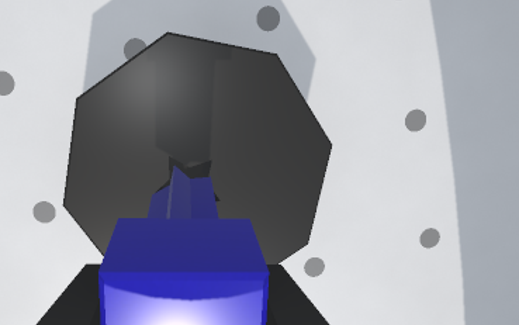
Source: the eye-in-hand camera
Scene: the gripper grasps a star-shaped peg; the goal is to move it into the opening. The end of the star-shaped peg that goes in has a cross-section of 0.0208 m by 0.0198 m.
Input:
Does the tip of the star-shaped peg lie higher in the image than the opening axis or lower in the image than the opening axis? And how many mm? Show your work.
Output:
Tip at [184, 194], opening at [187, 187]
Gap along the axis ≈ 19.2 mm
Pushed straight in, it lands at [181, 183]
Its miss has a component of 4.0 px toward the top of the picture
Scale that way ≈ 2.62 px/mm
Offset = 4.0 / 2.62 = 1.5 mm
So: Higher, 1.5 mm

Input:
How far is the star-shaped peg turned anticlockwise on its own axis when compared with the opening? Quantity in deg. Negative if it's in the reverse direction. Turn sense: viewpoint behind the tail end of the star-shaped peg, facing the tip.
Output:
-13

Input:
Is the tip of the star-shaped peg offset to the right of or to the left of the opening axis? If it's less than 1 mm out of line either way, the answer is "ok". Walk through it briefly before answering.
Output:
Tip at [184, 194], opening at [187, 187]
Gap along the axis ≈ 19.2 mm
Pushed straight in, it lands at [181, 183]
Its miss has a component of 6.0 px to the left
Scale that way ≈ 2.66 px/mm
Offset = 6.0 / 2.66 = 2.3 mm
So: Left

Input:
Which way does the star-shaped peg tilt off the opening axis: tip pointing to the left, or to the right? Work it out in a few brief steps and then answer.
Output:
Tip at [184, 194]
50 mm back along its center line: [184, 248]
If it were straight, that would be at [194, 236]
The difference has a component of 10.7 px to the left
At about 3.96 px/mm, that's 10.7 / 3.96 = 2.7 mm
Its tail end leans asin(2.7 / 50) = 3° that way, so its tip points to the right
So: Right

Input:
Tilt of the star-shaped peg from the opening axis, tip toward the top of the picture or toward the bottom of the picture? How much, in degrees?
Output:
Up, 3°

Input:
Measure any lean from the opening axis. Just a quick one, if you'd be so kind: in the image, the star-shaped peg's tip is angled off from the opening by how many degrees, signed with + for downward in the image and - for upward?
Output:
-3°
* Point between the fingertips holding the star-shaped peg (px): [183, 288]
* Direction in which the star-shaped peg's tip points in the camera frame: [-0.03, -0.32, 0.95]
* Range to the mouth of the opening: 20.3 cm
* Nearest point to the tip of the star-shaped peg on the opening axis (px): [190, 198]
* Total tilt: 5°
